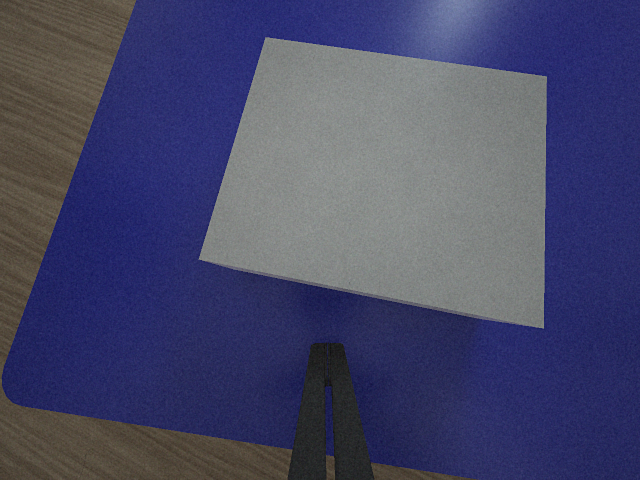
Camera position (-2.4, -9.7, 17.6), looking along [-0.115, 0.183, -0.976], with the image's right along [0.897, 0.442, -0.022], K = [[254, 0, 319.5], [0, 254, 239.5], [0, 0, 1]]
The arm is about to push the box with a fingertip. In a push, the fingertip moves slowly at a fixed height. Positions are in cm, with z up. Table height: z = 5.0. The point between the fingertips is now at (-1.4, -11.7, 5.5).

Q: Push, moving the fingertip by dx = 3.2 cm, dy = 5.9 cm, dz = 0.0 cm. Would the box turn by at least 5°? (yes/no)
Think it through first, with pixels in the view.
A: The push goes from (327, 346) to (441, 258).
In the view, it goes mostly right.
The center of mass is at (375, 181). Projected to the push's height, it's at (370, 193).
The push's line passes below the center of mass.
Pushing right, below the center of mass, turns it counterclockwise.
Answer: yes

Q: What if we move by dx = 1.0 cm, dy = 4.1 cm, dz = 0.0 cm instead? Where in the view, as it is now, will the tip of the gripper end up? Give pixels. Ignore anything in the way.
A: (383, 273)

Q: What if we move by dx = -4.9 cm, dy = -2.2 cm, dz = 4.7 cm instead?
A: (133, 368)

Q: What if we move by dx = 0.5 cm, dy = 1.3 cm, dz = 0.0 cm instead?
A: (349, 324)

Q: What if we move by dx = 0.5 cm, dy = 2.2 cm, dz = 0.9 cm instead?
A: (359, 306)
